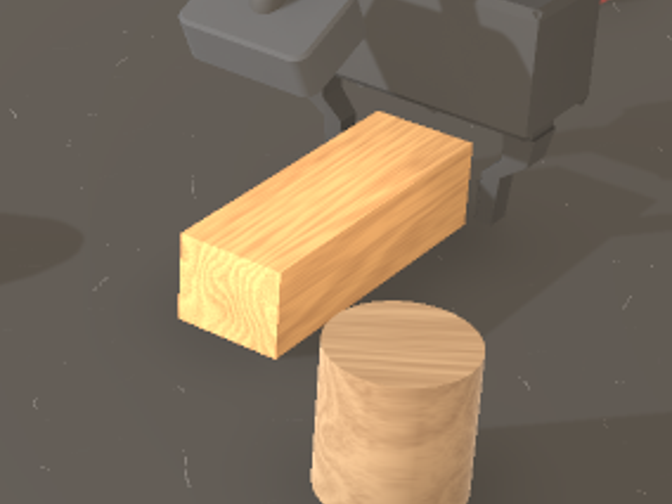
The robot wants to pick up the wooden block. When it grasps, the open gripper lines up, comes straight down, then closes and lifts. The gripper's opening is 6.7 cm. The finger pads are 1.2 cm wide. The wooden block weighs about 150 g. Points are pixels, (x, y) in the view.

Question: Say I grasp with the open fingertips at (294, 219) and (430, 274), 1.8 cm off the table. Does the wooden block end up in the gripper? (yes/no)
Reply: no
